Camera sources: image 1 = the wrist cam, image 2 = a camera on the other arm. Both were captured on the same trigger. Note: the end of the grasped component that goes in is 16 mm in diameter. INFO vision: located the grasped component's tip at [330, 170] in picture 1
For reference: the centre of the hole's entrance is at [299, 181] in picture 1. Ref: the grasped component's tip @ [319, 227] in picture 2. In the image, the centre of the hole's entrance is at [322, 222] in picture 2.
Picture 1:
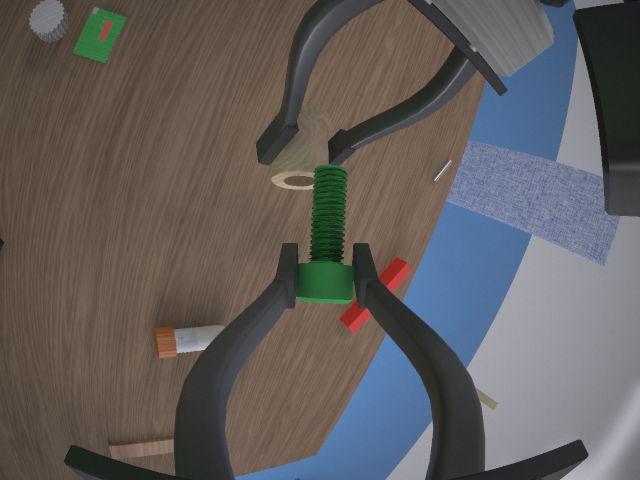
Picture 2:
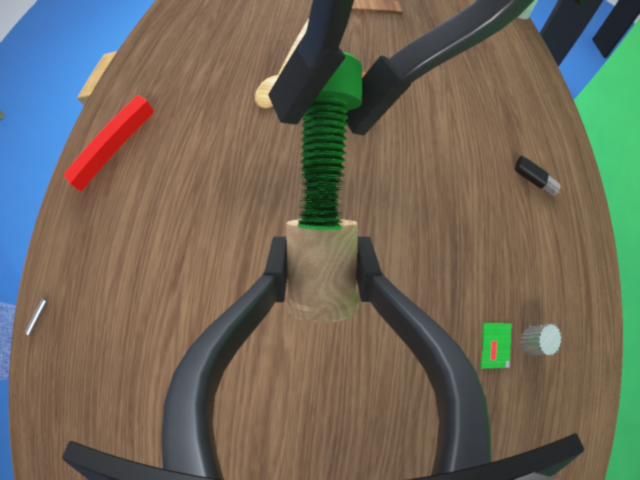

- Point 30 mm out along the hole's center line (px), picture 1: [299, 238]
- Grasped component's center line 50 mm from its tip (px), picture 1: [325, 278]
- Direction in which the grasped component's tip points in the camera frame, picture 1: [0.06, -0.99, 0.15]
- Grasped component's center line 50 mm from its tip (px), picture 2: [326, 87]
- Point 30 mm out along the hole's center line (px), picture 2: [322, 150]
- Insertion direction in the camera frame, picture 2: [0.00, 0.99, 0.17]
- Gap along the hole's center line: 0.6 mm
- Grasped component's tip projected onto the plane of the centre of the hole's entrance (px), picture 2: [319, 229]
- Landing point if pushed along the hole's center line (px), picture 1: [330, 169]
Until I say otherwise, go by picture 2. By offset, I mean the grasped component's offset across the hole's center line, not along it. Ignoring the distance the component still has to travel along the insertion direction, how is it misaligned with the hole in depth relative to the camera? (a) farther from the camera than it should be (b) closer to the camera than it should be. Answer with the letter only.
b
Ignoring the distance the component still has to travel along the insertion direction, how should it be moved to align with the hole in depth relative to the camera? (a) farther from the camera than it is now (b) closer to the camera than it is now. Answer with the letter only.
a
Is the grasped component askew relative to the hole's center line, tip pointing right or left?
Left
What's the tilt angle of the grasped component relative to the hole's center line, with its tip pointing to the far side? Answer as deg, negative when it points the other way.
-1
